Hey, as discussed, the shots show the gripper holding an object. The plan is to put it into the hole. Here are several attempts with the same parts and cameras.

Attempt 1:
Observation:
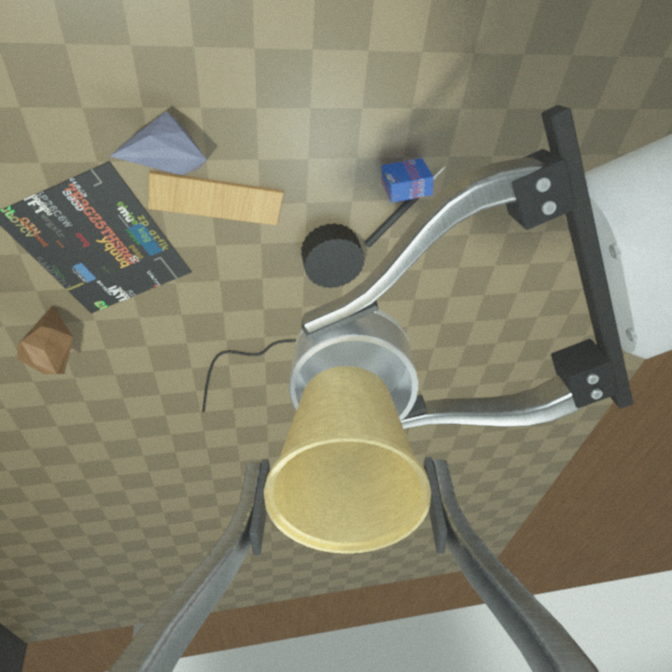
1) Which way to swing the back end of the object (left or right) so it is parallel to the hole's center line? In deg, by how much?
0 deg
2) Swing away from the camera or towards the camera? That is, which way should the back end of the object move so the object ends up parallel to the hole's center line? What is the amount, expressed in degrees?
0 deg
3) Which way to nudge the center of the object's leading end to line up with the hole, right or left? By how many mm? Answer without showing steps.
right, 2.9 mm
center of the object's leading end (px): (346, 402)
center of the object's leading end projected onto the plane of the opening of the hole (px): (346, 394)
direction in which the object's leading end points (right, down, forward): [0.01, -0.53, 0.85]

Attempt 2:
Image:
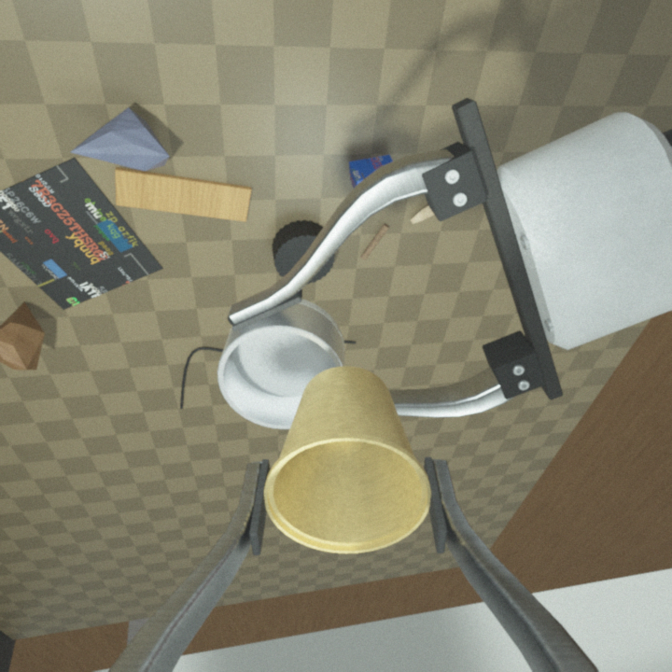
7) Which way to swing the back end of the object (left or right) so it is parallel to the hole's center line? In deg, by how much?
0 deg
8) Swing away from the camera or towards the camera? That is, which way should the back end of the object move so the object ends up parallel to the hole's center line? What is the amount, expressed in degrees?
0 deg
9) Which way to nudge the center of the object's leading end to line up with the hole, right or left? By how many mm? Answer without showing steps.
left, 25.1 mm
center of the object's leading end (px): (346, 402)
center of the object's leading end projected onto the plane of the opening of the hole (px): (345, 389)
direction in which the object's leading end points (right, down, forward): [0.01, -0.53, 0.85]

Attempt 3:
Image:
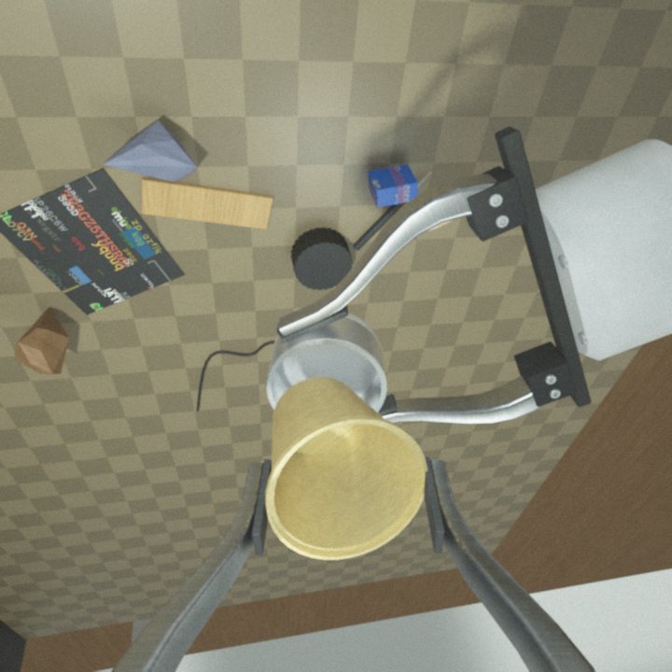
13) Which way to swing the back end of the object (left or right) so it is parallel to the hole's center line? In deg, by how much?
left, 14 deg
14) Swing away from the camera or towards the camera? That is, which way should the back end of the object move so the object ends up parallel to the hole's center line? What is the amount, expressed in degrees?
away, 11 deg
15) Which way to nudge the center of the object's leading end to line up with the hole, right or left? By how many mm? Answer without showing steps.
right, 3.4 mm
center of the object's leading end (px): (316, 416)
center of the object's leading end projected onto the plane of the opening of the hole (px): (318, 389)
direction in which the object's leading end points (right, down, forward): [-0.25, -0.36, 0.90]

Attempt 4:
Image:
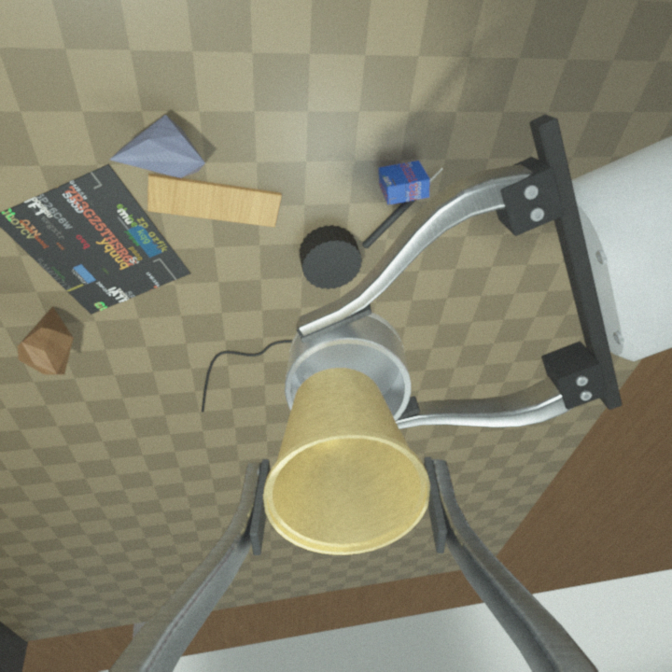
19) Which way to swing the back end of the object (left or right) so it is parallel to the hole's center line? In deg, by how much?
left, 4 deg
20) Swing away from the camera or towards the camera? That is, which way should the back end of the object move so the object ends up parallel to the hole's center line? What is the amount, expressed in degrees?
away, 1 deg
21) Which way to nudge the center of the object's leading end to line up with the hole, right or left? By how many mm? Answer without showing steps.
right, 3.7 mm
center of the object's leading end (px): (338, 404)
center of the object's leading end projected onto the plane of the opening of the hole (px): (338, 392)
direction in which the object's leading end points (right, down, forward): [-0.06, -0.50, 0.86]

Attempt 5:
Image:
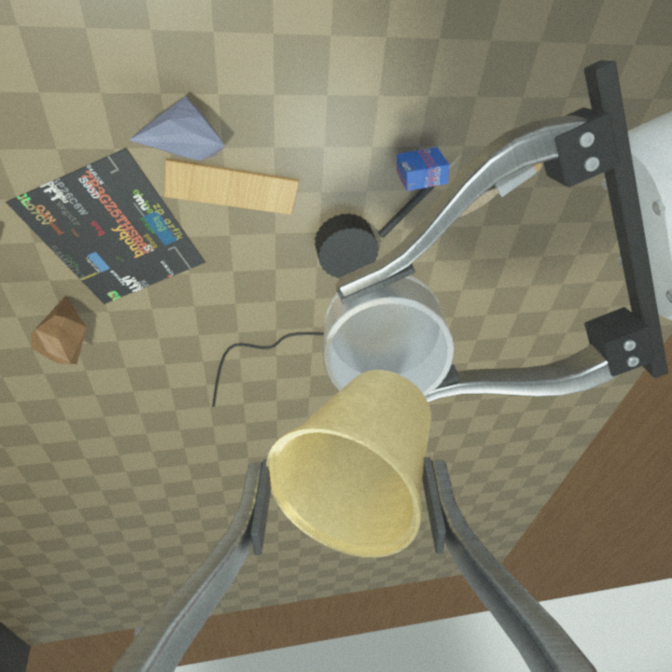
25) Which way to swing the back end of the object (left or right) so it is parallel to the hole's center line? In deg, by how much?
right, 22 deg
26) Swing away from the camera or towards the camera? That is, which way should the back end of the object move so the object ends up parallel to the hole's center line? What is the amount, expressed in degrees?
away, 4 deg
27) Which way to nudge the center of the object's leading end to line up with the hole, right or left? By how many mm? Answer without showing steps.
right, 3.2 mm
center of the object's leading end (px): (386, 408)
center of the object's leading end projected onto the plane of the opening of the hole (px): (384, 389)
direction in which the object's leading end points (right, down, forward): [0.39, -0.47, 0.79]

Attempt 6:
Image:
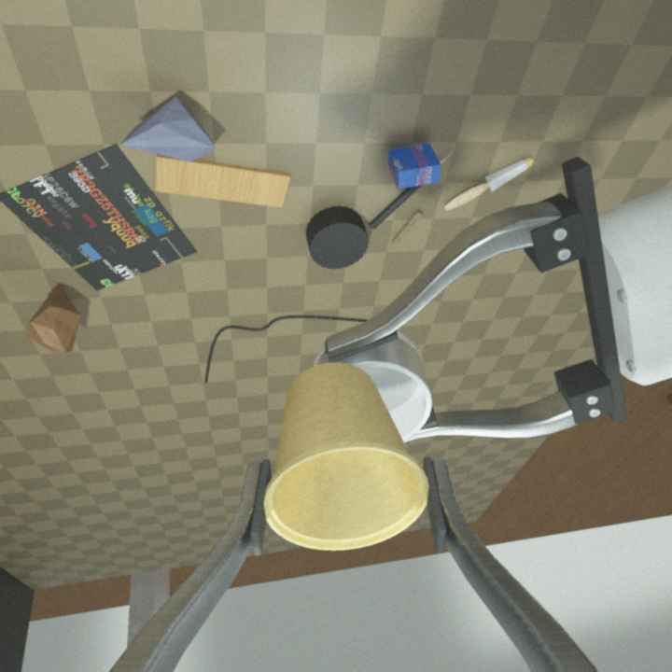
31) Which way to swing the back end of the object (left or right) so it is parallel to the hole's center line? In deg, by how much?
left, 6 deg
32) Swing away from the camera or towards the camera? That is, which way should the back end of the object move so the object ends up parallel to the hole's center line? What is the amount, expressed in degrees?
0 deg
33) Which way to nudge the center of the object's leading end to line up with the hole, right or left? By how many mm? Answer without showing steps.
right, 15.3 mm
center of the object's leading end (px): (332, 397)
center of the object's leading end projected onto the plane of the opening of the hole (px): (332, 376)
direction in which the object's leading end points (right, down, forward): [-0.11, -0.60, 0.79]

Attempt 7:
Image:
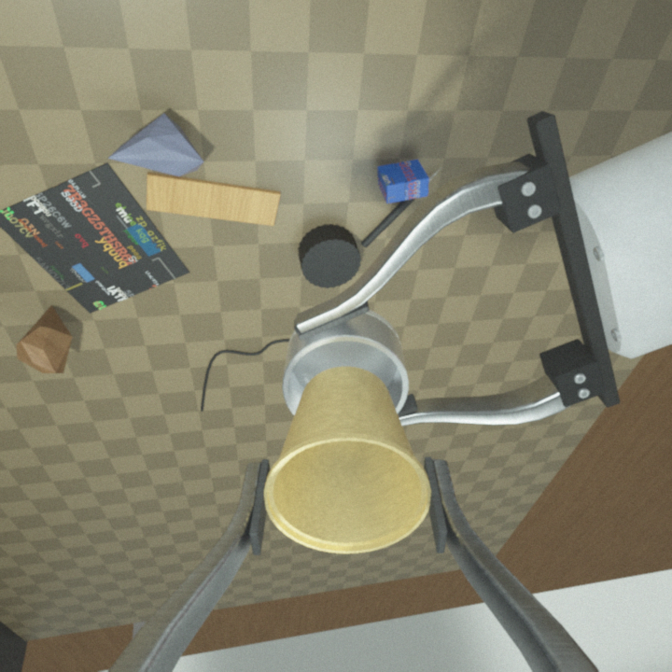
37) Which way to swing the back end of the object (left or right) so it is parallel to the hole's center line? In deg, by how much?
0 deg
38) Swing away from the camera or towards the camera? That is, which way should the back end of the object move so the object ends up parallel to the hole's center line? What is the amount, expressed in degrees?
0 deg
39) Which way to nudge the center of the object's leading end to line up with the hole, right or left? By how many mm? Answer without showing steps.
0.0 mm
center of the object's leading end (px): (345, 402)
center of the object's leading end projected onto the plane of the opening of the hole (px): (345, 389)
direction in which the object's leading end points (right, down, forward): [0.01, -0.53, 0.85]

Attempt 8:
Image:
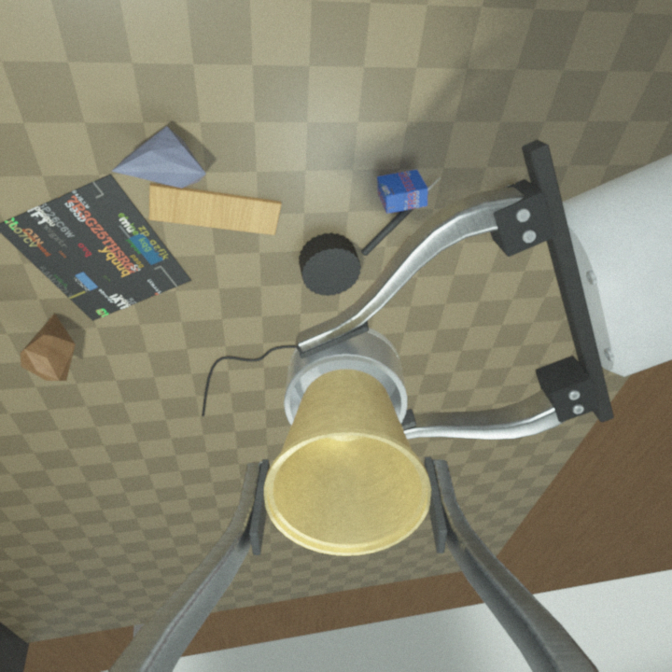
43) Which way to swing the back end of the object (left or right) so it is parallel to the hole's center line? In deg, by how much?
0 deg
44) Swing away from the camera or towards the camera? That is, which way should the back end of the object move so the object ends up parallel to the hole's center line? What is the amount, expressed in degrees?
away, 3 deg
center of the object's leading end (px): (345, 406)
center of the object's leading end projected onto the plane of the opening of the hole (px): (345, 392)
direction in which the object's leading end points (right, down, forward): [0.01, -0.48, 0.88]
